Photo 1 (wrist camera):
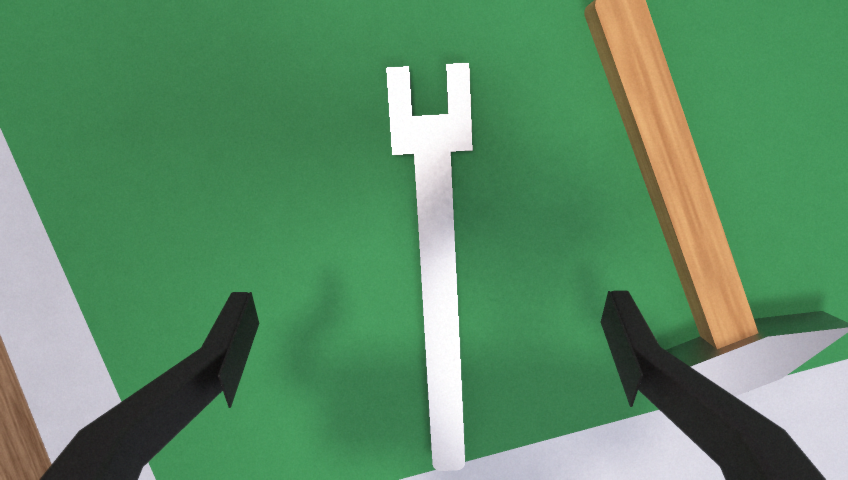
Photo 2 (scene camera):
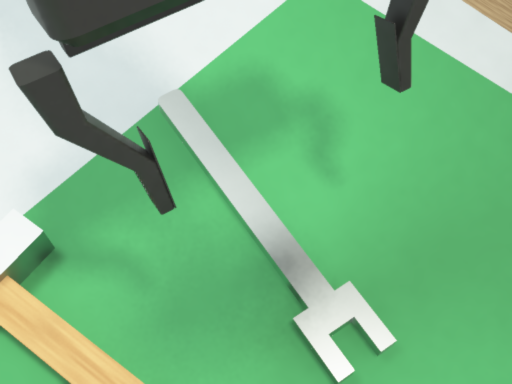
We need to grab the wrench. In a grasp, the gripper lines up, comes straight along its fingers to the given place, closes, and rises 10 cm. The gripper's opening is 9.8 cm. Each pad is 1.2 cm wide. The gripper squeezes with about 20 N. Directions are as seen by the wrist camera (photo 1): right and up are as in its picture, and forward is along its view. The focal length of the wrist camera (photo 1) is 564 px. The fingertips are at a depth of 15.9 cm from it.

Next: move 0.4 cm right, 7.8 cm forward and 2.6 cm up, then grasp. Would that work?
Yes

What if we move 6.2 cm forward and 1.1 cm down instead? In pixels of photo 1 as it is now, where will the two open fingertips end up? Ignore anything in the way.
(302, 315) and (553, 315)

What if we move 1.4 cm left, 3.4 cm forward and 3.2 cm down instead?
(244, 390) and (531, 389)

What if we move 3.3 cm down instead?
(255, 424) and (604, 424)

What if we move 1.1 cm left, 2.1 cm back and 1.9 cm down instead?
(183, 396) and (585, 395)

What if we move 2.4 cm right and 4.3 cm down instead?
(340, 462) and (689, 461)

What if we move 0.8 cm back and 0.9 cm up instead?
(247, 277) and (613, 276)

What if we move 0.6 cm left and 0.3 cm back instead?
(232, 309) and (588, 308)
